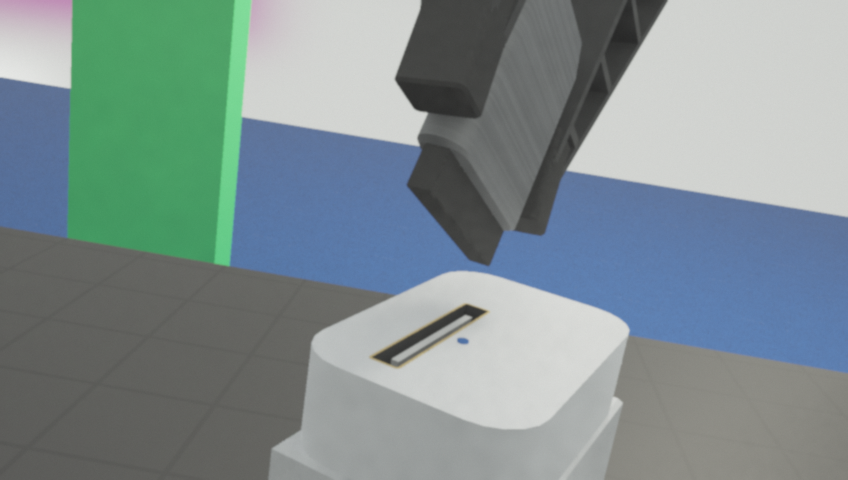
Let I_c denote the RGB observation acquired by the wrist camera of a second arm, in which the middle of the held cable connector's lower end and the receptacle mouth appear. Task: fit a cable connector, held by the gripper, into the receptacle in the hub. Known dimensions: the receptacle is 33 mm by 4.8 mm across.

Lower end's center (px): (451, 230)
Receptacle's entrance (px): (435, 332)
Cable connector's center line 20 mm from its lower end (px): (497, 124)
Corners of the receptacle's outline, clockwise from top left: (370, 357), (466, 303), (488, 311), (397, 368)
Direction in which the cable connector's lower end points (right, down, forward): [-0.39, 0.90, -0.22]
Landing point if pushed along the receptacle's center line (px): (434, 332)
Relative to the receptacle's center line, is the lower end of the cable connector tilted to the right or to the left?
Left
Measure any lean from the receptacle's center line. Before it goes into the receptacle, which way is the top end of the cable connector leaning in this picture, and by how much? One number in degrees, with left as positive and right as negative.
-13°
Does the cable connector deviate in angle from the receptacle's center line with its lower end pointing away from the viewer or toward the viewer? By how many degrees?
30° toward
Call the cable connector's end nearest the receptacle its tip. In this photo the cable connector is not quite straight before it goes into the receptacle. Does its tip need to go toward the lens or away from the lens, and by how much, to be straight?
Away from the lens, 30°
